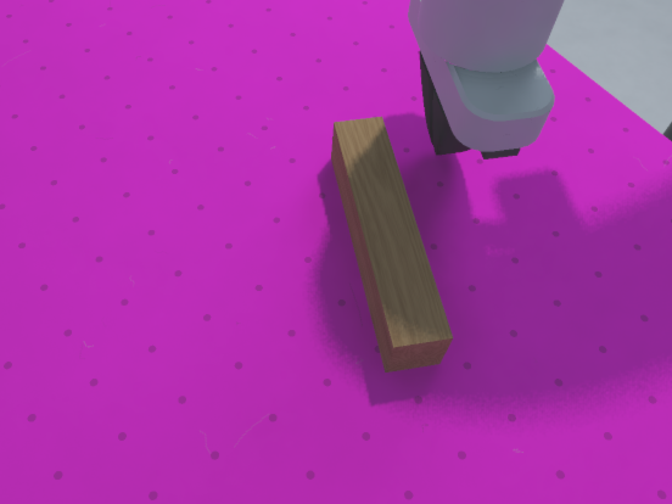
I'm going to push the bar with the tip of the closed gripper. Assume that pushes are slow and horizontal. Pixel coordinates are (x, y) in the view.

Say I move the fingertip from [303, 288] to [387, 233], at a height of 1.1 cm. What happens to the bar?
It slides along with almost no turn.
